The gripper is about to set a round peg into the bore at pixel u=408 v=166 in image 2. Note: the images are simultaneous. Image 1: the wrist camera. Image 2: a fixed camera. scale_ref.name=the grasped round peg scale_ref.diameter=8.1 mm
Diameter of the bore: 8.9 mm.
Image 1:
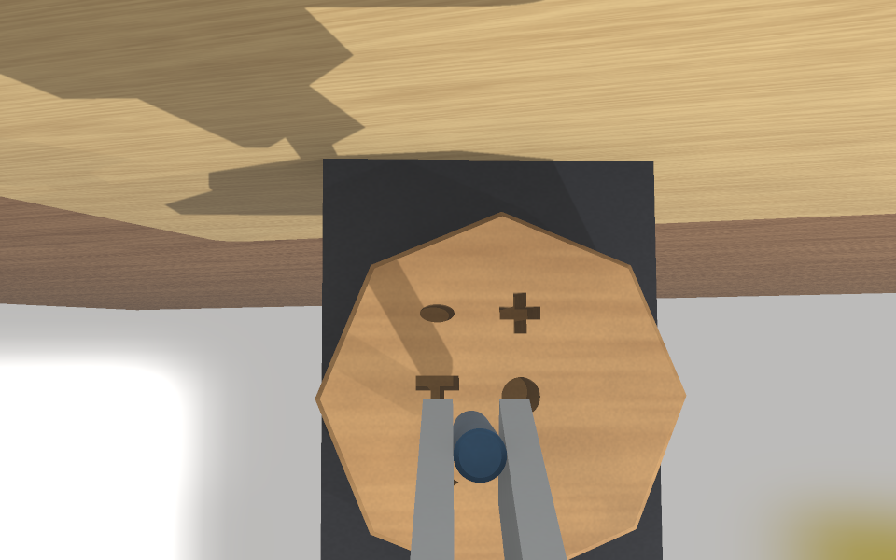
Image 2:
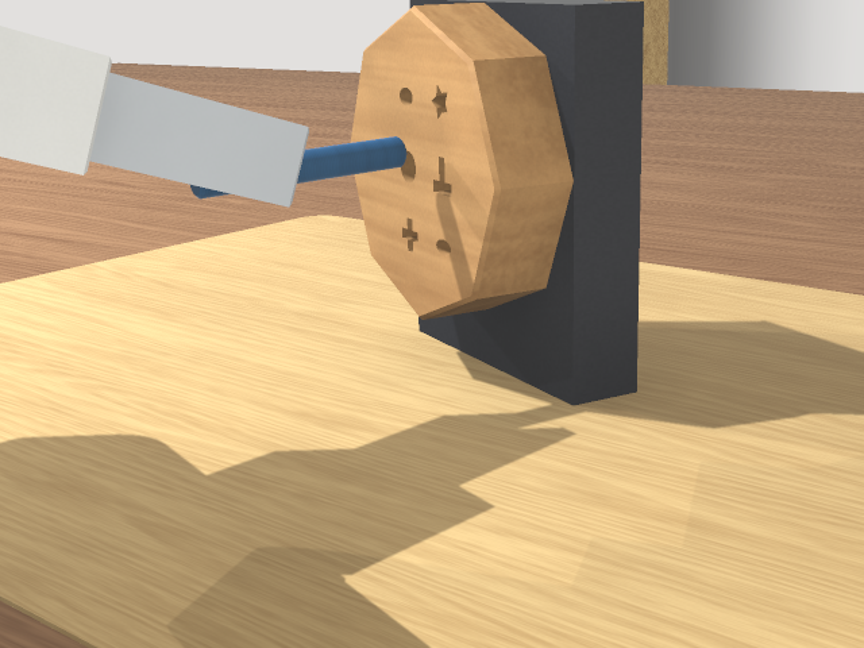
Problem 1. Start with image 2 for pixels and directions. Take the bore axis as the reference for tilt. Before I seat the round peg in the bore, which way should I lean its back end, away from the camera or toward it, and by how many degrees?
Away from the camera, by 3.7 degrees.
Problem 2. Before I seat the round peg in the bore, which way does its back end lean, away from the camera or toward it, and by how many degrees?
Toward the camera, by 3.7 degrees.
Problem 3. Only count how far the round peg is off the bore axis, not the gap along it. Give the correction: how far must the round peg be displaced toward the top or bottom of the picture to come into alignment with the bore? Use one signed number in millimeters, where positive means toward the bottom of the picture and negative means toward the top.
+4 mm
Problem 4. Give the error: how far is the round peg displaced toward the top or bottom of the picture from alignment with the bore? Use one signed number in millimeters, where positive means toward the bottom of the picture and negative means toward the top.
-4 mm
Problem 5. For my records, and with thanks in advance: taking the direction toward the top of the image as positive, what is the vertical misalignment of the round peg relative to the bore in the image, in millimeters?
+4 mm
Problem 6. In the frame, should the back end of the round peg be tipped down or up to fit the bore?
up
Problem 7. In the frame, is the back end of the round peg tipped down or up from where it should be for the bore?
down
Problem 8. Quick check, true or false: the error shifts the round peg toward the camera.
True
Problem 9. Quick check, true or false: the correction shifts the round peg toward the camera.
False
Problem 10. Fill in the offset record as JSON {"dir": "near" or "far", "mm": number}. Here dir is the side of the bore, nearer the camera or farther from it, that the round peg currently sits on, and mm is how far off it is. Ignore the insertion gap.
{"dir": "near", "mm": 13}
